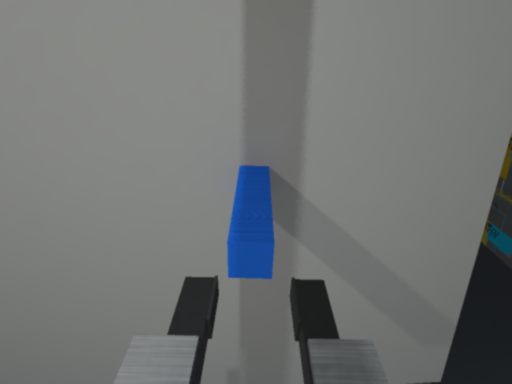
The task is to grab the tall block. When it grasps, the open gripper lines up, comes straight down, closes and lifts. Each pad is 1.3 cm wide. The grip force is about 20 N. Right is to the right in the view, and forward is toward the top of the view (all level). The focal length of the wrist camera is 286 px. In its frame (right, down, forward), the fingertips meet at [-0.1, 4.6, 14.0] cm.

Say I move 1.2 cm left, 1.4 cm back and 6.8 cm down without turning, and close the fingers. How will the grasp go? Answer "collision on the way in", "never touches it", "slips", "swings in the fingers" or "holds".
collision on the way in

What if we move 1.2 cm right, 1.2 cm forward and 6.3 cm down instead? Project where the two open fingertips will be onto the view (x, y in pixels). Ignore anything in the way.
[247, 199] and [300, 201]

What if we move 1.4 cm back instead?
[220, 305] and [288, 307]

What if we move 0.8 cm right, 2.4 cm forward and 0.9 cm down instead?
[234, 234] and [308, 236]
